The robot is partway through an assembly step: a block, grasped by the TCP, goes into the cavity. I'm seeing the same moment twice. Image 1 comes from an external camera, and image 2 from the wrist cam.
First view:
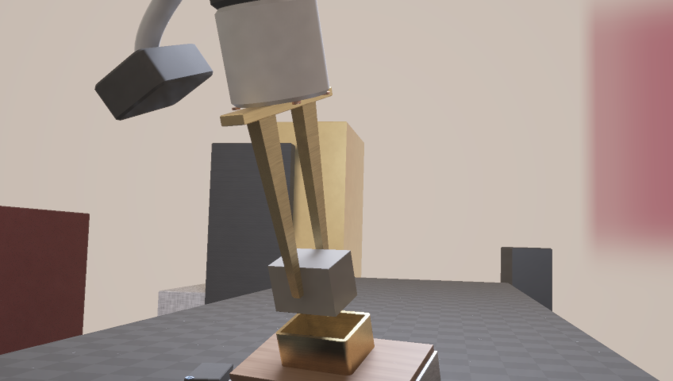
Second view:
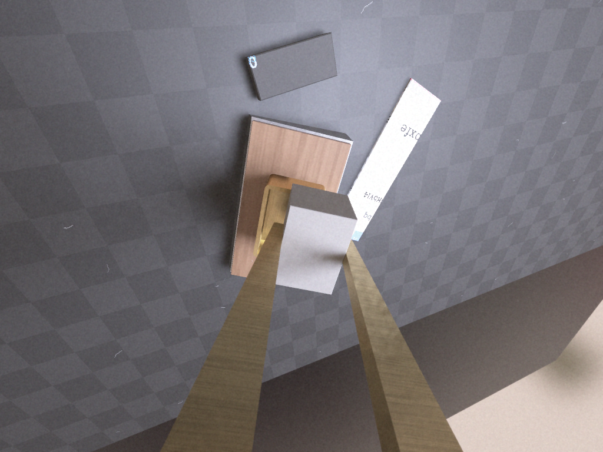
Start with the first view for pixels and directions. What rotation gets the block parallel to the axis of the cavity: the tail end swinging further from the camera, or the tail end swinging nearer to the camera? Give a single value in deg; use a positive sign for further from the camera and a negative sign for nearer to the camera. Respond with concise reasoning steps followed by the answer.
Leading end at [317, 303]
30 mm back along its center line: [309, 259]
If it were straight, that would be at [309, 259]
The difference has a component of 0.0 px nearer to the camera
At about 0.55 px/mm, that's 0.0 / 0.55 = 0.0 mm
Its tail end leans asin(0.0 / 30) = 0° that way
So: 0
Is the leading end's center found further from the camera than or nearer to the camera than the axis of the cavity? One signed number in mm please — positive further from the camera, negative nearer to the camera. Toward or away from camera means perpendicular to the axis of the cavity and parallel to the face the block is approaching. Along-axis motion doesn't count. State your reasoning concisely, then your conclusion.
The first view: leading end at [317, 303], cavity at [323, 323]
The second view: leading end at [310, 224], cavity at [288, 228]
Let g be the gap along the axis, d the offset away from the first view's camera, and s the offset to the right in the first view
s ≈ -1.8 mm
In the first view it looks 12.7 mm out along the axis: 0.9 g + 0.43 d = 12.7
In the second view it looks 12.1 mm across the axis (right is positive): 0.9 d + 0.44 s = 12.1
Solving: g = 7.3 mm, d = 14.3 mm
So: +14.3
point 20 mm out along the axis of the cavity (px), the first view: [318, 293]
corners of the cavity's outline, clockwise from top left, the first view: [279, 332], [305, 309], [366, 314], [343, 339]
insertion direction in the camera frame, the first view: [0.15, 0.96, 0.24]
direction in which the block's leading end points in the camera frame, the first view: [0.15, 0.96, 0.24]
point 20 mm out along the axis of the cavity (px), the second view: [286, 246]
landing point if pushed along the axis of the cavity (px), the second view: [310, 218]
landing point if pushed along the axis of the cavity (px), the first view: [318, 313]
